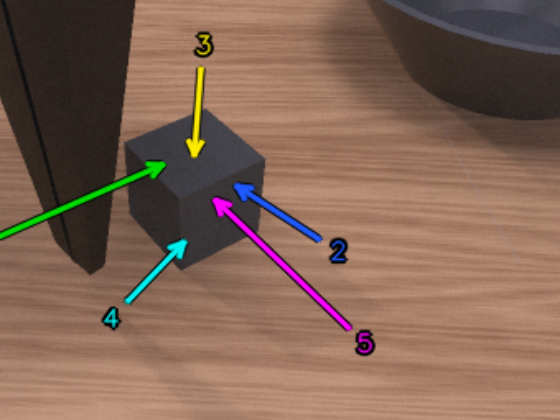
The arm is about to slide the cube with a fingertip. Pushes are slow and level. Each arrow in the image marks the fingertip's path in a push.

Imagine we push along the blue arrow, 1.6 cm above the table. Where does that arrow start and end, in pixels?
From (318, 238) to (237, 186)

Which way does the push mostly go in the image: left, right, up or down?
left

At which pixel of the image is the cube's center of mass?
(193, 188)

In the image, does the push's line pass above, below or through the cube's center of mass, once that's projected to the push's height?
Above it

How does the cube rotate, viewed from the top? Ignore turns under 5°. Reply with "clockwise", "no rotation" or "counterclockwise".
counterclockwise
